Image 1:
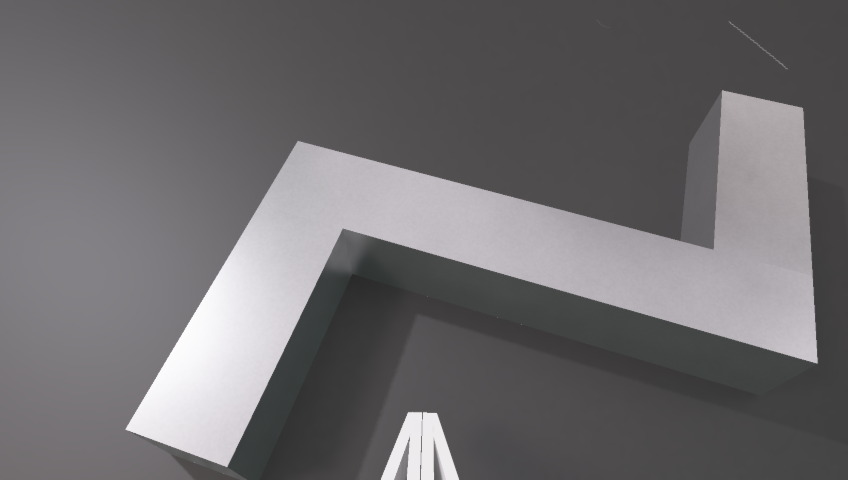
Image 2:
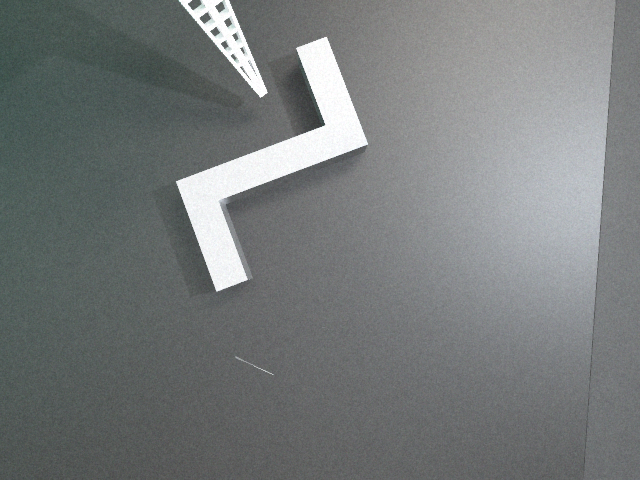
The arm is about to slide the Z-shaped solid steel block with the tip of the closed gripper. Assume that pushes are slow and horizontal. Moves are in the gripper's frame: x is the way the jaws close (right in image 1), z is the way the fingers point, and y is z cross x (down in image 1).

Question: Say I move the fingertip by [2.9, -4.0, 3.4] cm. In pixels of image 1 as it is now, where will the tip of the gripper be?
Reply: [538, 230]

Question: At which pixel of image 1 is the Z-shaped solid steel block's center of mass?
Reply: [519, 262]

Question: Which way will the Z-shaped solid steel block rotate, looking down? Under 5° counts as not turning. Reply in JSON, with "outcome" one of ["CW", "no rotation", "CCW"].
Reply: {"outcome": "no rotation"}

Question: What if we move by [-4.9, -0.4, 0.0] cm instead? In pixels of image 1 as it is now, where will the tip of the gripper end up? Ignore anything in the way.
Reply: [195, 401]

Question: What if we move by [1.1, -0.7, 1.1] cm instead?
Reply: [472, 376]
